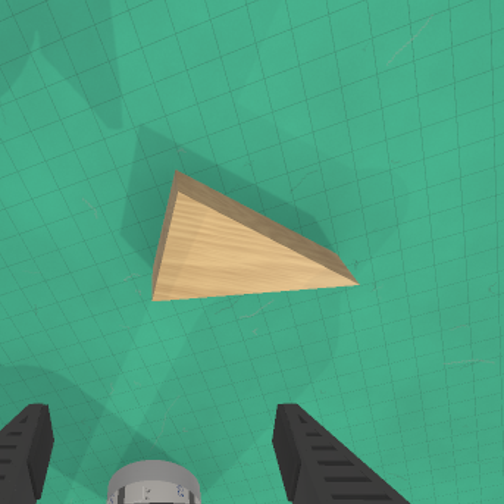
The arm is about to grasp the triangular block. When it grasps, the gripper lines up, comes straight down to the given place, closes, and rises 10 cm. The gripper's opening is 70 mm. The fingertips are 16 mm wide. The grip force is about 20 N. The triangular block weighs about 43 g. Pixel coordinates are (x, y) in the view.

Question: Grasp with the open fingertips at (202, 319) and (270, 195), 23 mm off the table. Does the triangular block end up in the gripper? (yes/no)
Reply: yes
